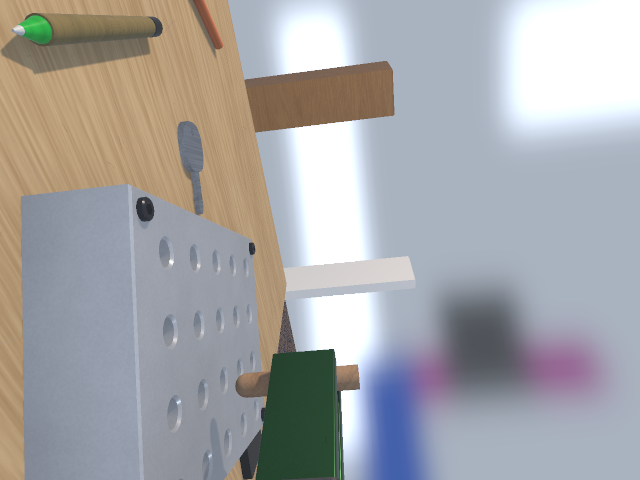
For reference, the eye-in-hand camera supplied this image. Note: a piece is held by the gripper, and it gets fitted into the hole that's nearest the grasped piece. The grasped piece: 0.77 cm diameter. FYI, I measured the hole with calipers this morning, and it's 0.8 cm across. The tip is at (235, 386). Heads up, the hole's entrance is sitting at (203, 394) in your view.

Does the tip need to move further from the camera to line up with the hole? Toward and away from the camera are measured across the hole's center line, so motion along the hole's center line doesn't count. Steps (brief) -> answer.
Tip at (235, 386), hole at (203, 394)
Gap along the axis ≈ 9.7 mm
Pushed straight in, it lands at (207, 388)
Its miss has a component of 3.7 px further from the camera
Scale that way ≈ 1.09 px/mm
Offset = 3.7 / 1.09 = 3.4 mm
Final answer: No
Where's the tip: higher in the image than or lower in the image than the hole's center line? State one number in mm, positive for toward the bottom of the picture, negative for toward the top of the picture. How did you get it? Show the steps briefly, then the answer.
Tip at (235, 386), hole at (203, 394)
Gap along the axis ≈ 9.7 mm
Pushed straight in, it lands at (207, 388)
Its miss has a component of 5.9 px toward the top of the picture
Scale that way ≈ 3.27 px/mm
Offset = 5.9 / 3.27 = 1.8 mm
Final answer: -1.8
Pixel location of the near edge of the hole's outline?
(198, 394)
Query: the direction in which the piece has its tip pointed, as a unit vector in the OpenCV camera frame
[-0.99, 0.10, 0.08]
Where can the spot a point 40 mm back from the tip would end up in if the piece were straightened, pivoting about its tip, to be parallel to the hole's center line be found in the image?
(358, 376)
